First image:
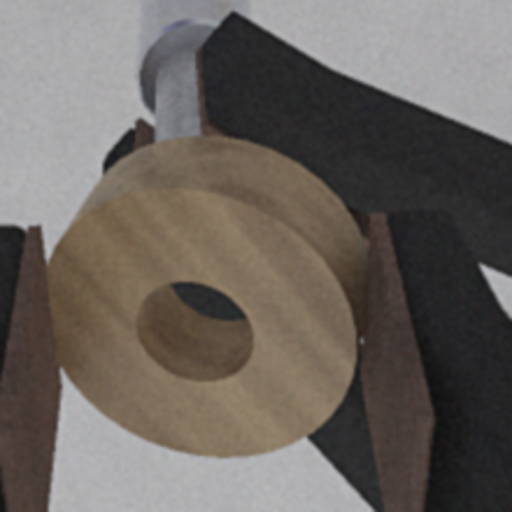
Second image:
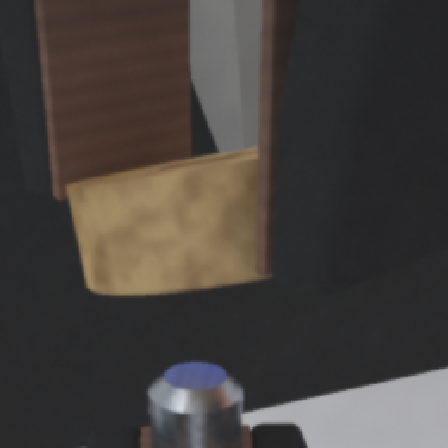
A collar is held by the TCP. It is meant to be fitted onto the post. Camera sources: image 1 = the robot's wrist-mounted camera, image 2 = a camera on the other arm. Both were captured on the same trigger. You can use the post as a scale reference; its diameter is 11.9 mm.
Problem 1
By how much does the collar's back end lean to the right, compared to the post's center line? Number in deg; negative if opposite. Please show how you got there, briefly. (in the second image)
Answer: Leading end at [226, 262]
10 mm back along its center line: [213, 172]
If it were straight, that would be at [227, 174]
The difference has a component of 14.0 px to the left
At about 8.97 px/mm, that's 14.0 / 8.97 = 1.6 mm
Its back end leans asin(1.6 / 10) = 9° that way, so its leading end points to the right
=> -9
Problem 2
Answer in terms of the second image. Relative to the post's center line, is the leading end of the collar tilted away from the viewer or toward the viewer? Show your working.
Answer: If it were straight, the collar would be seen about 70° from end-on
It's seen about 82° from end-on
Its back end leans 82 - 70 = 12° away from the viewer, so its leading end points toward the viewer
=> toward
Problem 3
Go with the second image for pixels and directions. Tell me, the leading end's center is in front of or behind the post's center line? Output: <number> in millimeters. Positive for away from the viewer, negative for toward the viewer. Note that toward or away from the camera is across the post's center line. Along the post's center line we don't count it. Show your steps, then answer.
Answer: The second image: leading end at [226, 262], post at [195, 376]
The first image: leading end at [220, 273], post at [201, 230]
Let g be the gap along the axis, d the offset away from the second image's camera, and s the offset to the right in the second image
s ≈ 3.8 mm
In the second image it looks 13.0 mm out along the axis: 0.89 g + 0.45 d - 0.01 s = 13.0
In the first image it looks 4.7 mm out along the axis: 0.53 g - 0.57 d - 0.63 s = 4.7
Solving: g = 14.2 mm, d = 0.8 mm
=> 0.8
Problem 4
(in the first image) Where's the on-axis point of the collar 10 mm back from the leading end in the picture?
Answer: [197, 325]
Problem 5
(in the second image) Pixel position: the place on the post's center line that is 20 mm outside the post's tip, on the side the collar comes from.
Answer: [193, 215]
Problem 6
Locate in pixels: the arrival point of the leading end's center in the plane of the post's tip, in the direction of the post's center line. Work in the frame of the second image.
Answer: [225, 372]
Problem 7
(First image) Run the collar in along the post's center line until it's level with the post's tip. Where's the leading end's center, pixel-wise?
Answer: [217, 204]
